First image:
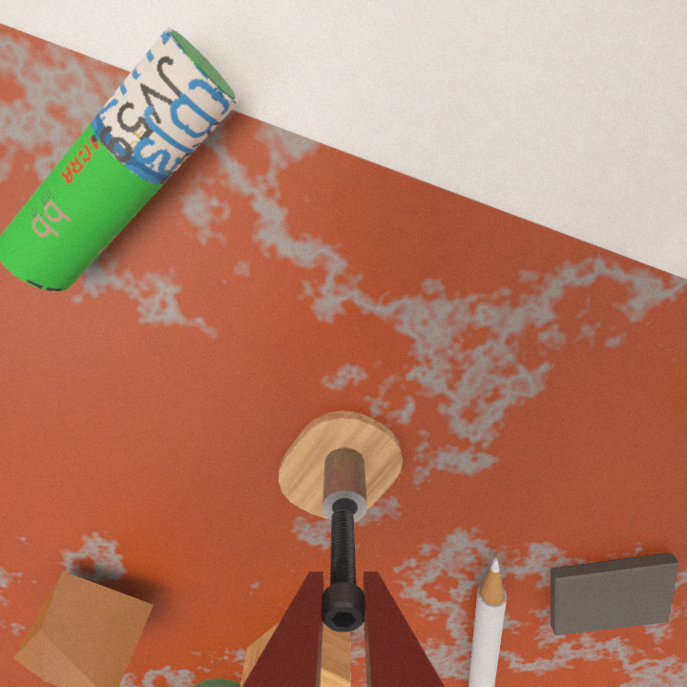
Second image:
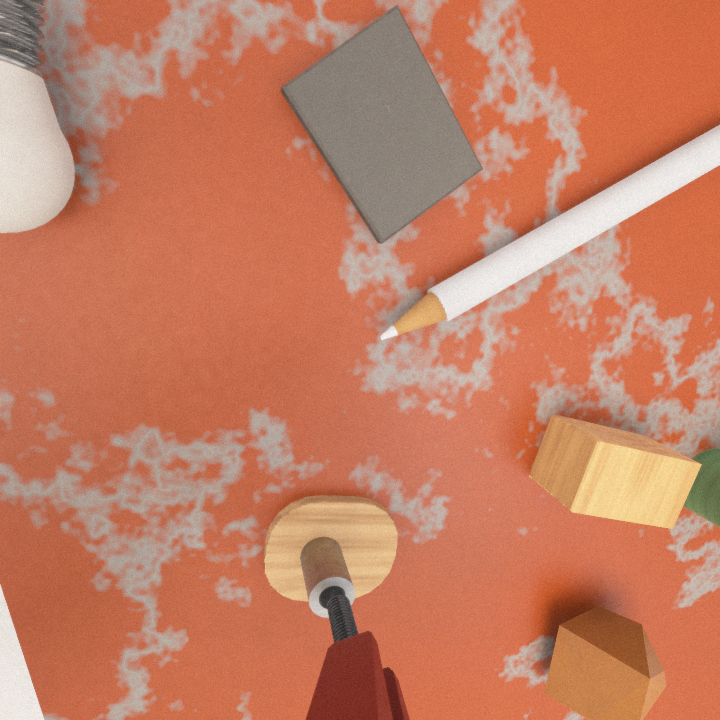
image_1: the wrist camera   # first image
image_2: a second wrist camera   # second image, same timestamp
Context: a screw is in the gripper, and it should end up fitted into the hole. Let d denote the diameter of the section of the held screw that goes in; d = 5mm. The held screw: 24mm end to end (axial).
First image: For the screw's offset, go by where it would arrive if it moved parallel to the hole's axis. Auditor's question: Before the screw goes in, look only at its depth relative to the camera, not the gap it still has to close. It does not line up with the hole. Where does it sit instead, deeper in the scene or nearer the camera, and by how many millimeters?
Deeper in the scene, 0.7 mm

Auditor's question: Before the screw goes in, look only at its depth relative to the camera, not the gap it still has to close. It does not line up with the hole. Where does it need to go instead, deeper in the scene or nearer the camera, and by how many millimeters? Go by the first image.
Nearer the camera, 0.7 mm

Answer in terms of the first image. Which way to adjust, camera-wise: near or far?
Near.

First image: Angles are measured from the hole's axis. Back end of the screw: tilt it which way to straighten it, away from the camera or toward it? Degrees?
Away from the camera, 2°

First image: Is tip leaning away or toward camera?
away
